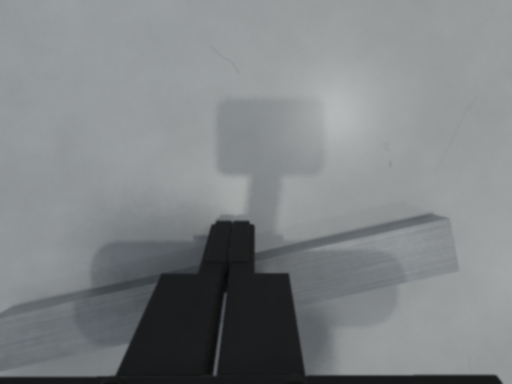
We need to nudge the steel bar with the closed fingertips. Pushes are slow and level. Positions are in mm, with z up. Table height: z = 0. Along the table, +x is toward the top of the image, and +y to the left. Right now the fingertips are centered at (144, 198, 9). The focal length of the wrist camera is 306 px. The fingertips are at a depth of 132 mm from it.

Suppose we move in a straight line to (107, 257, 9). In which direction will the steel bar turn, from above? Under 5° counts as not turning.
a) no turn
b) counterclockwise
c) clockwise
b

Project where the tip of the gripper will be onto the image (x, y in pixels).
(100, 317)

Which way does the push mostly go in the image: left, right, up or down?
left
